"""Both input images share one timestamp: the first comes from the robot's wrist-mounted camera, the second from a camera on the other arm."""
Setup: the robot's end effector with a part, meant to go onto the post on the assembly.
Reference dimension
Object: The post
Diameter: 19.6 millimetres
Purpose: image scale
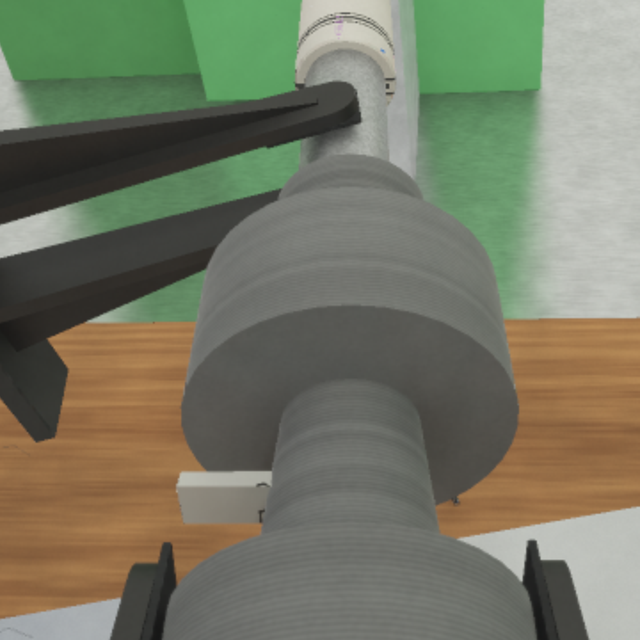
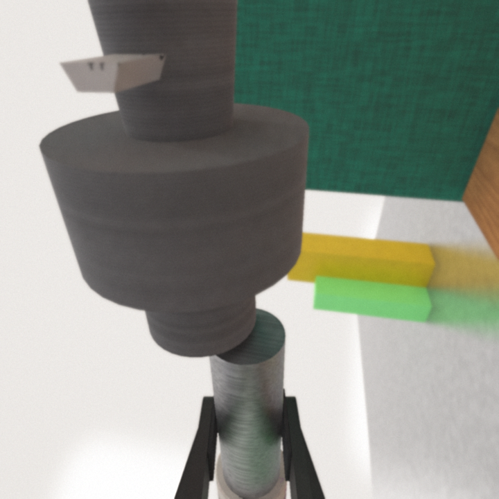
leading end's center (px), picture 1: (350, 213)
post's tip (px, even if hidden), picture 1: (343, 256)
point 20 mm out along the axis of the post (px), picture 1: (342, 332)
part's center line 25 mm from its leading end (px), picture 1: (350, 311)
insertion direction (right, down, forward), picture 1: [-0.02, -0.62, 0.79]
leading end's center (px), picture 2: (203, 316)
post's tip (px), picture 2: (246, 333)
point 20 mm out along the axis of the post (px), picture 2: (243, 267)
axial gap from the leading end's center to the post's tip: 2 mm
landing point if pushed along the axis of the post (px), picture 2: (203, 321)
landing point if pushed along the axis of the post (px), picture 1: (350, 208)
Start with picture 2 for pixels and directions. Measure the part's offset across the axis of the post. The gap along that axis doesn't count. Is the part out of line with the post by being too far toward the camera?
No
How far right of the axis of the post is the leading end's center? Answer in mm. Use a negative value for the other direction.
-10
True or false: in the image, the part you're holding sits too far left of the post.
True
